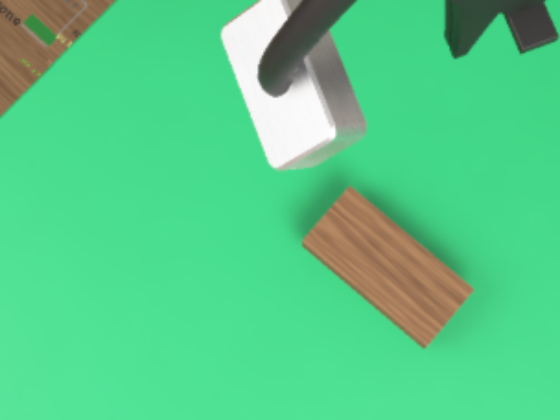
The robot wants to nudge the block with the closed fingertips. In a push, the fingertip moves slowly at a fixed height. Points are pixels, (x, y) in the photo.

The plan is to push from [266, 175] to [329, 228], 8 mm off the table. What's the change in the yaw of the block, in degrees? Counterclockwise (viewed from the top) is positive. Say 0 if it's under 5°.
0
